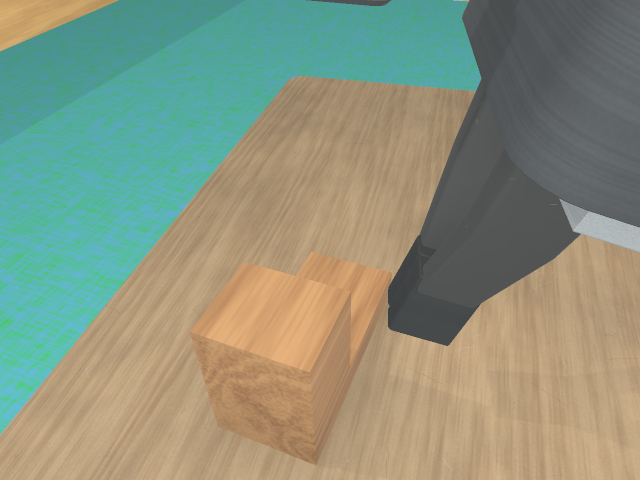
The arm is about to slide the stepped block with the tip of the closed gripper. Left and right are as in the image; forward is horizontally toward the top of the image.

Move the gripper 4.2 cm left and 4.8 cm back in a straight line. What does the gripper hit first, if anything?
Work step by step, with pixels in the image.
Path of the gripper's tip: (417, 315) to (303, 435)
Height above the table: 4.2 cm to 4.2 cm
After 2.8 cm, a finger hits the stepped block at (343, 330).
Answer: The stepped block
